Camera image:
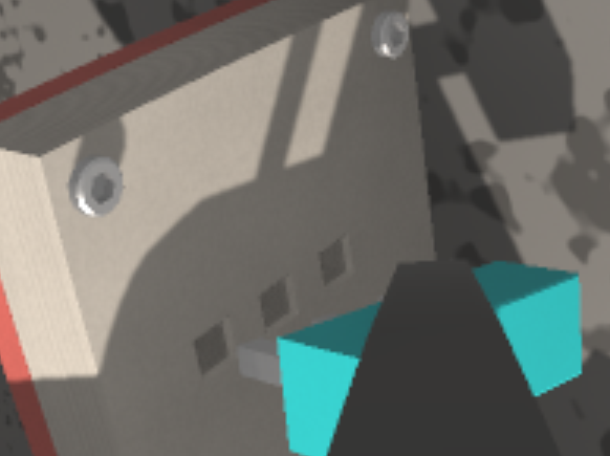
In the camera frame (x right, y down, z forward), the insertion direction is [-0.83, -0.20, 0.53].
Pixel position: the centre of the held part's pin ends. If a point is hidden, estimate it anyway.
(323, 329)
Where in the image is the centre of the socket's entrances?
(279, 304)
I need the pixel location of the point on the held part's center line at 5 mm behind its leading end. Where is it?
(350, 336)
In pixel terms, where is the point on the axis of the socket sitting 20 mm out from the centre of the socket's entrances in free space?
(405, 340)
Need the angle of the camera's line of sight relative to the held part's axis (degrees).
44°
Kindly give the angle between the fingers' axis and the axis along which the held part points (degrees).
48°
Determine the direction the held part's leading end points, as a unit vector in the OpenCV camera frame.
[-0.74, -0.13, 0.66]
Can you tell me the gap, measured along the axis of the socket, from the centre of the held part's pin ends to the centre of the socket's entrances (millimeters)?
6 mm
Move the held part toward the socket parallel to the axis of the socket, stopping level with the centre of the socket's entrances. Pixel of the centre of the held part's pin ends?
(286, 319)
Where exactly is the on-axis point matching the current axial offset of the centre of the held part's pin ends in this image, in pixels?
(316, 315)
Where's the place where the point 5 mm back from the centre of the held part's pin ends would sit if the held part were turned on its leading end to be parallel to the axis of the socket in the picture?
(354, 338)
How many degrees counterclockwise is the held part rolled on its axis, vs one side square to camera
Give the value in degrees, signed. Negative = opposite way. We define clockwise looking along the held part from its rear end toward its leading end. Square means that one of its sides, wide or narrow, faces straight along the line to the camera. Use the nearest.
25
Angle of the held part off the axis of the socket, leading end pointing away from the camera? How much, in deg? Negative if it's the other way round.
9
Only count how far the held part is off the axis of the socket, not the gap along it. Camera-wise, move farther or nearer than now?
Nearer
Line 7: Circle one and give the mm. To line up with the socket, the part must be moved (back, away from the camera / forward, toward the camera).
Forward, toward the camera, 2 mm
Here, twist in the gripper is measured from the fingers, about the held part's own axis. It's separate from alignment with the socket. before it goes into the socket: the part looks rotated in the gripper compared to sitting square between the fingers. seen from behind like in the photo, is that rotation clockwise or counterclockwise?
clockwise
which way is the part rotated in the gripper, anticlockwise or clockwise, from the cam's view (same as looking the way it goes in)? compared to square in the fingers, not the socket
clockwise
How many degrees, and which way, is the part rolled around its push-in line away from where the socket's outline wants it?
12° clockwise.
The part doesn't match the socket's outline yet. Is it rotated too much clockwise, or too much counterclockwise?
It's rotated too much clockwise.
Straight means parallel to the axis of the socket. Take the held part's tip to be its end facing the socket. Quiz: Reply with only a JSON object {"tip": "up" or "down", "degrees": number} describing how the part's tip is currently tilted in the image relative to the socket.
{"tip": "down", "degrees": 2}
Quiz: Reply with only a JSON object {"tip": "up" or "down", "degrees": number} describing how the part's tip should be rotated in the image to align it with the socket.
{"tip": "up", "degrees": 2}
